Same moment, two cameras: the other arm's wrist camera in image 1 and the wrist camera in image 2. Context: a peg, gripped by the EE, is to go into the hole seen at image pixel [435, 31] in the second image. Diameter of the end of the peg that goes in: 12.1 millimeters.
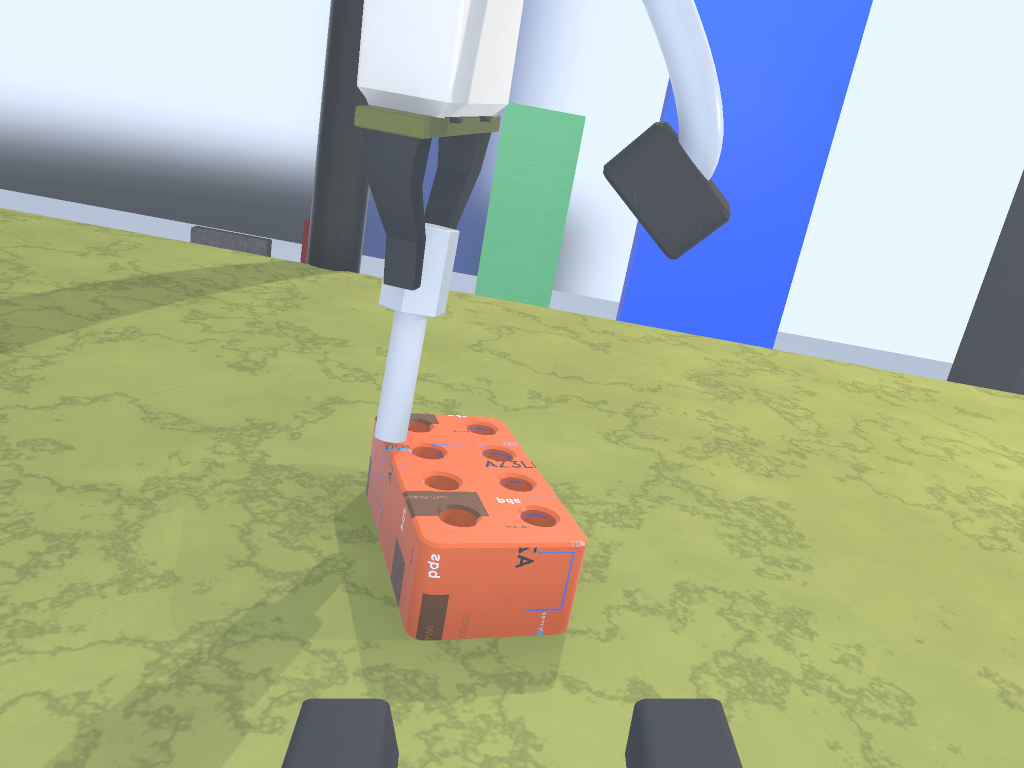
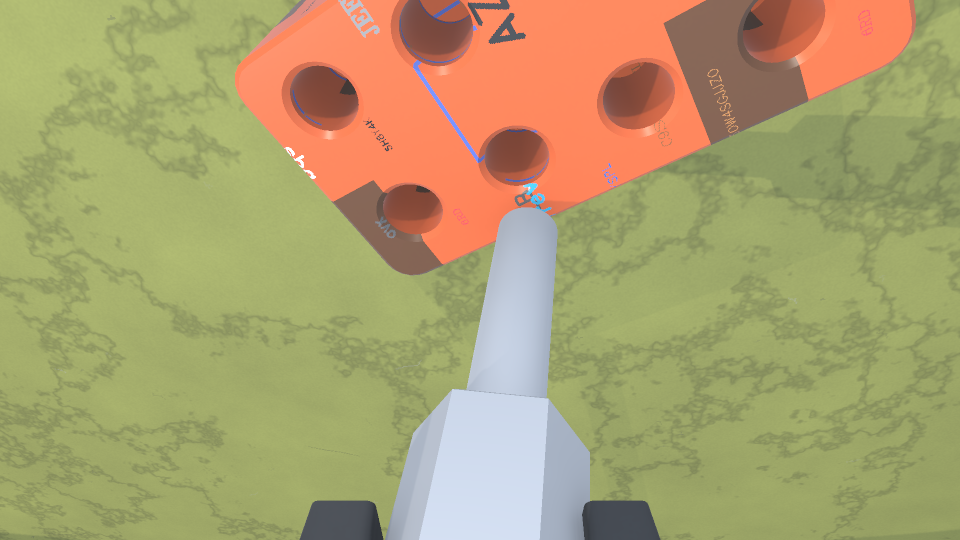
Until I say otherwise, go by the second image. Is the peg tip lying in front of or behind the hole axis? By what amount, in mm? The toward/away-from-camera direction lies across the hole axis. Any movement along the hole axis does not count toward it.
behind, 38 mm
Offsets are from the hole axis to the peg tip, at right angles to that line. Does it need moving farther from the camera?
No.
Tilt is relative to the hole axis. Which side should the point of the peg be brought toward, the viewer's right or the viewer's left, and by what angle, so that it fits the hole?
The viewer's left, 5°
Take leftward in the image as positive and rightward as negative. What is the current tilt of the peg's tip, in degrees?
-5°
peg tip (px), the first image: [390, 437]
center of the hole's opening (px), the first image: [497, 453]
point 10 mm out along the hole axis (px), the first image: [502, 429]
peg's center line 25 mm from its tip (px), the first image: [401, 374]
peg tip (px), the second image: [527, 231]
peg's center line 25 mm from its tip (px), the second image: [516, 316]
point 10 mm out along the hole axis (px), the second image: [428, 53]
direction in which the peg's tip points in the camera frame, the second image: [0.14, -0.64, 0.76]
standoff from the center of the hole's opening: 3 mm
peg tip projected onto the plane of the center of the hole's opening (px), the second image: [527, 224]
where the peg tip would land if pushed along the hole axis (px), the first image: [389, 443]
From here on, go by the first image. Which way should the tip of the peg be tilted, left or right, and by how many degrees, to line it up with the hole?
Right, 2 degrees
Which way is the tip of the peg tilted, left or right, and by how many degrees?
Left, 2 degrees
